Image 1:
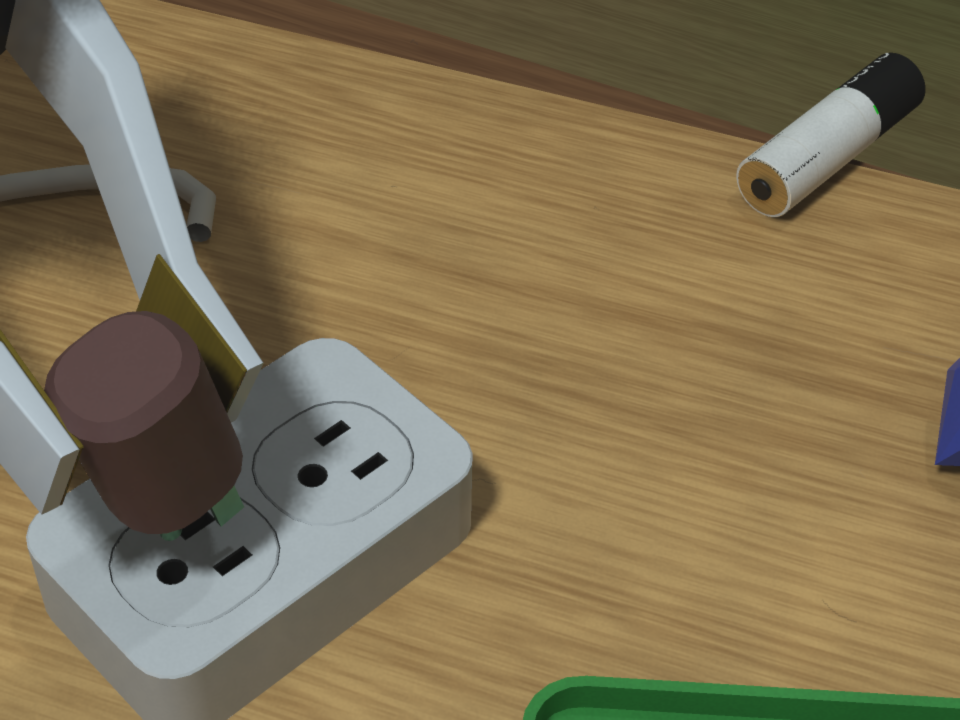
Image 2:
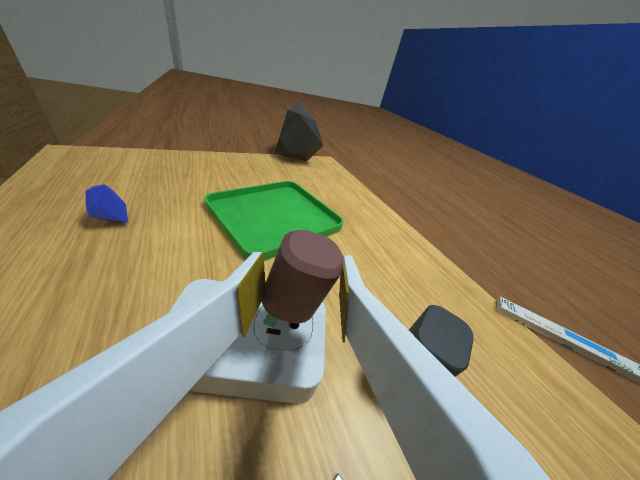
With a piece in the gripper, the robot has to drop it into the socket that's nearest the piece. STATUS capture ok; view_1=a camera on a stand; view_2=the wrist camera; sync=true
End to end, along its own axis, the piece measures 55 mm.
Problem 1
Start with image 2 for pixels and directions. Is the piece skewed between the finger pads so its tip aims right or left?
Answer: left
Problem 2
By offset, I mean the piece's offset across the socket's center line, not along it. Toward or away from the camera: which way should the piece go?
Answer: Away from the camera
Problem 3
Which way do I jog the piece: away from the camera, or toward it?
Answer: away
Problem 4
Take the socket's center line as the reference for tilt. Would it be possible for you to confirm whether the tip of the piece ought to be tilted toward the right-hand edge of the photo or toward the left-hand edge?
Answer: It ought to be tilted toward the right-hand edge.
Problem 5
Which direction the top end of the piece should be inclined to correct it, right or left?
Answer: It should be inclined to the left.
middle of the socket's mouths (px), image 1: (194,556)
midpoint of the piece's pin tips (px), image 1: (193,513)
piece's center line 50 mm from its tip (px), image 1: (125,381)
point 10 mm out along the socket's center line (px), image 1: (189,527)
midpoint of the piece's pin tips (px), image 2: (280,316)
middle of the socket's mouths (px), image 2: (284,322)
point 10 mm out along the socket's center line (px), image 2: (286,313)
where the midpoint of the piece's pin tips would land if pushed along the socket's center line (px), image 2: (278,326)
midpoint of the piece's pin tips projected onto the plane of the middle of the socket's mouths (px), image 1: (198,541)
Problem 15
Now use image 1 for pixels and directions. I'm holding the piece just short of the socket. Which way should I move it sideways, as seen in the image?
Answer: Left.
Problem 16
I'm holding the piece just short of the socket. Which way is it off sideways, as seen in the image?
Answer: Right.
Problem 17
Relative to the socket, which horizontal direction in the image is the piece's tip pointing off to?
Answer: Right
